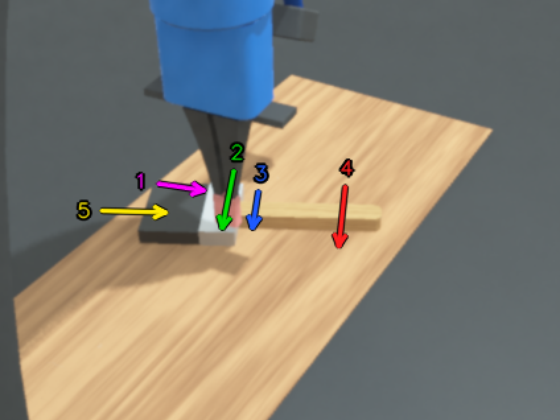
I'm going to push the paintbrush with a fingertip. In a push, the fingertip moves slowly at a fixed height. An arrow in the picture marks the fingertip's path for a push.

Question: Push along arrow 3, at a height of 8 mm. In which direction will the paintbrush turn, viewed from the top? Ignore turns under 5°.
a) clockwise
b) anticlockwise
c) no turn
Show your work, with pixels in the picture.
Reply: The push goes from (258, 191) to (252, 227).
In the picture, it goes mostly down.
The center of mass is at (233, 214).
The push's line passes right of the center of mass.
Pushing down, right of the center of mass, turns it clockwise.
Answer: a
